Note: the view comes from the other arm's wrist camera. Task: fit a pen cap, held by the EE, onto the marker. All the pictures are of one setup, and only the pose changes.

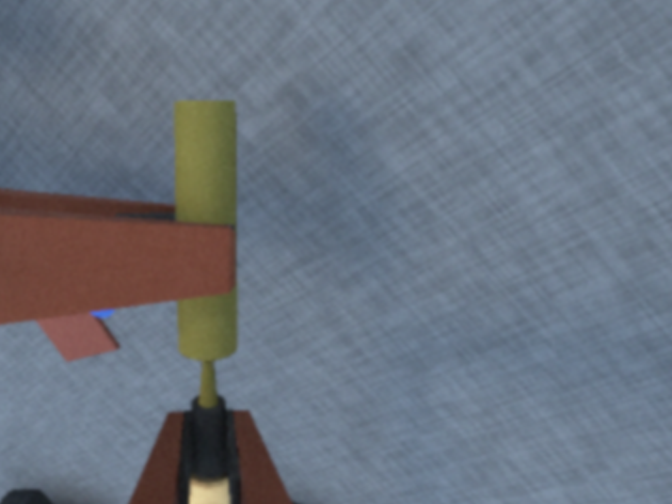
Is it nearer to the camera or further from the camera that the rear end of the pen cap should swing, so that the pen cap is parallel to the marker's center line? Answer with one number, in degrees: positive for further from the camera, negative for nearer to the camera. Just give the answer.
0
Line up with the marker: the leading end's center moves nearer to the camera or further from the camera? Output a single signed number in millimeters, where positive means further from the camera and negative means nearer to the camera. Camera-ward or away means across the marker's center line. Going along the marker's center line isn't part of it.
0.0
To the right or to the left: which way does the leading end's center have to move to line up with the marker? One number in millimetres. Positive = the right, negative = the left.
0.0
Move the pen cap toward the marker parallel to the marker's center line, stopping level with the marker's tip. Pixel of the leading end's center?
(208, 359)
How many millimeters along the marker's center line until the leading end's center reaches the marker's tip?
2.7 mm

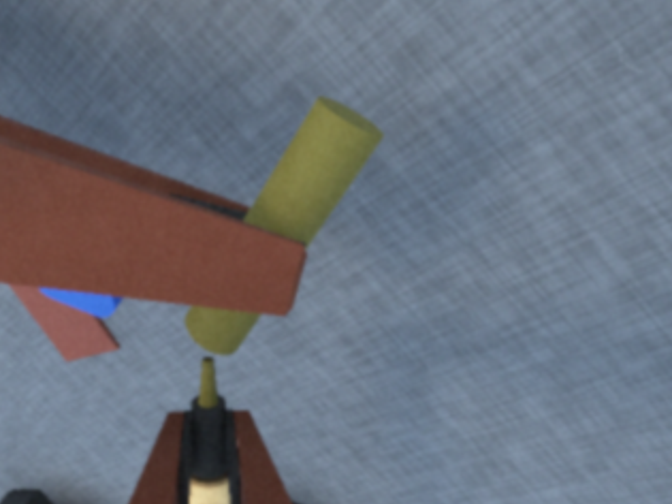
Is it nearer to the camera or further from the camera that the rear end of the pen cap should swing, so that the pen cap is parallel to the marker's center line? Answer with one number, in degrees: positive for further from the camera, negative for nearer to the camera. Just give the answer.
20
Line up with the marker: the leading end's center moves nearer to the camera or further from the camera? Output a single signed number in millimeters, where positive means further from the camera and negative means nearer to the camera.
3.8
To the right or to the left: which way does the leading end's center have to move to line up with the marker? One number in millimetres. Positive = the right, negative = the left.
-1.1
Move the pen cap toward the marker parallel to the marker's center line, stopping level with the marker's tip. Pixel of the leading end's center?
(212, 366)
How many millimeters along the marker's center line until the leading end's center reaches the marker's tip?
8.5 mm
